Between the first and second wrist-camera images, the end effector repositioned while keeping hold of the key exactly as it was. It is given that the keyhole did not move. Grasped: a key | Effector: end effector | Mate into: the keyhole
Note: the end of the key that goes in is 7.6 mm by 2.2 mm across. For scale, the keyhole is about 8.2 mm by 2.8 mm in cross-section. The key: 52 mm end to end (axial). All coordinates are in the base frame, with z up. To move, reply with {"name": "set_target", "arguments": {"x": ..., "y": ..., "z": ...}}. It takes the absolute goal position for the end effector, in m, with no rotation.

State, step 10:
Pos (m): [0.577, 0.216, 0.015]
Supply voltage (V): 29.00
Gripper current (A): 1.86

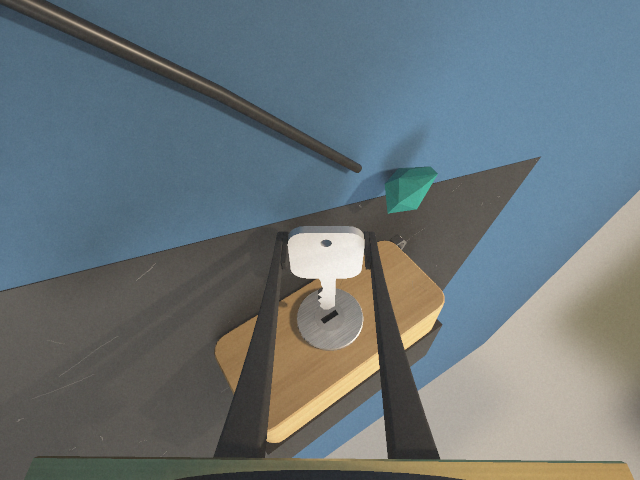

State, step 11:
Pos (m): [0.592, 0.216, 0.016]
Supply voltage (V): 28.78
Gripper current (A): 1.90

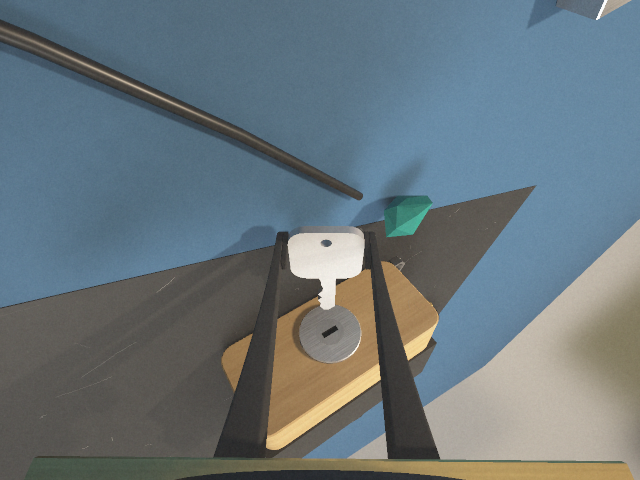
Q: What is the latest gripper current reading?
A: 1.90 A
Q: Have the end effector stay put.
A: {"name": "set_target", "arguments": {"x": 0.592, "y": 0.216, "z": 0.016}}
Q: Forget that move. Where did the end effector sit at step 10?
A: [0.577, 0.216, 0.015]
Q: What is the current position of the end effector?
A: [0.592, 0.216, 0.016]
